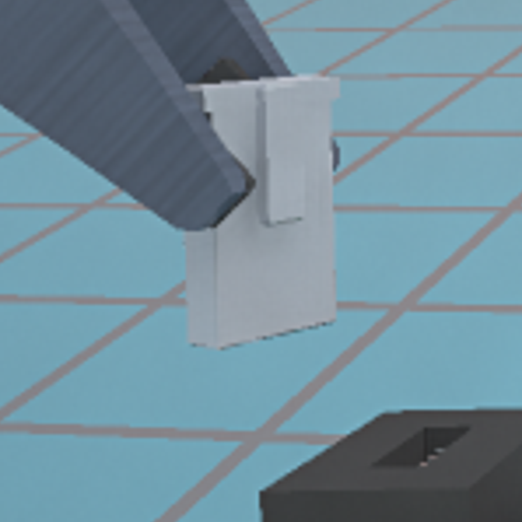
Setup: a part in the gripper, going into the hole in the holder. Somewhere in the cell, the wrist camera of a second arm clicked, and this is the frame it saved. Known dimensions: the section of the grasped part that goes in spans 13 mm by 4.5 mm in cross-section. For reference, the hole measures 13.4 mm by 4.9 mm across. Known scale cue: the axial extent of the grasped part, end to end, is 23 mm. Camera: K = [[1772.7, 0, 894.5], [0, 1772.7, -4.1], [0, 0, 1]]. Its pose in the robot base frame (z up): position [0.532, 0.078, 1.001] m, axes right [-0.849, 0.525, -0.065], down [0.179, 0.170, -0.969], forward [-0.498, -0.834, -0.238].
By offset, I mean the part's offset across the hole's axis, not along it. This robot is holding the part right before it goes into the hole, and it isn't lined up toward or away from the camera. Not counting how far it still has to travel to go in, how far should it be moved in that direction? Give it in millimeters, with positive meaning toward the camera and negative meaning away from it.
+5.3 mm
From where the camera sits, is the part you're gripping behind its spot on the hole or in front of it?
Behind
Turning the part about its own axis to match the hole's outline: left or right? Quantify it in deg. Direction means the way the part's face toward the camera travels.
26.9° right
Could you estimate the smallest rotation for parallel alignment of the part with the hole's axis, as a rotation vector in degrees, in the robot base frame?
[2, 1, 0]
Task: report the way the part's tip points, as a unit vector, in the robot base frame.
[0.15, 0.15, -0.98]
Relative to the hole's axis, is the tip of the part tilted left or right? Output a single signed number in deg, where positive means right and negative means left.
-1.4
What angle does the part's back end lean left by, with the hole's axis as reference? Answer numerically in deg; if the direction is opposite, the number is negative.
-1.4
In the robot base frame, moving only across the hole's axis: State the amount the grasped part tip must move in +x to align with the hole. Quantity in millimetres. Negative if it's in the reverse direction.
-11.6
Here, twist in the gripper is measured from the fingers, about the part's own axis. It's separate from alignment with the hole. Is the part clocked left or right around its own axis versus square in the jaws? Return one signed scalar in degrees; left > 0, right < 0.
26.9
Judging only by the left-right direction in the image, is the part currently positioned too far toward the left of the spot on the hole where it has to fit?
Yes
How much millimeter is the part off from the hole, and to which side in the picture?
13.1 mm to the left
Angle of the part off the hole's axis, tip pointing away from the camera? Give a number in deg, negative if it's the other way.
1.4
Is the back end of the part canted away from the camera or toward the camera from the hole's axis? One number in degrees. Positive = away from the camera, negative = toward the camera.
-1.4
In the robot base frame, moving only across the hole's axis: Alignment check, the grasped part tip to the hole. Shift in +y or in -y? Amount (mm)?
8.2 mm +y
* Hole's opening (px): (423, 446)
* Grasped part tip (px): (264, 333)
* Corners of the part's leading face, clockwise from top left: (185, 345), (307, 317), (339, 322), (217, 351)
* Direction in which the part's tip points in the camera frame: [0.02, 1.00, 0.03]
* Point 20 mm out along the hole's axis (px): (411, 224)
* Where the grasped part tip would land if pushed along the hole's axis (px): (270, 450)
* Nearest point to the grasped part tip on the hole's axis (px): (417, 328)
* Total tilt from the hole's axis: 2.0°
